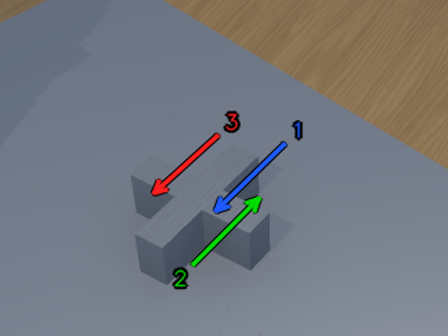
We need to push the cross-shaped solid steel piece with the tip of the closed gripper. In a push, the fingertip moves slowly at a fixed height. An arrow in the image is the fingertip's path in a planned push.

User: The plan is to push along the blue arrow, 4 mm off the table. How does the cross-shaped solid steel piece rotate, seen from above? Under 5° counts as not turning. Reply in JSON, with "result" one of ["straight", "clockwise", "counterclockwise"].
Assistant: {"result": "straight"}
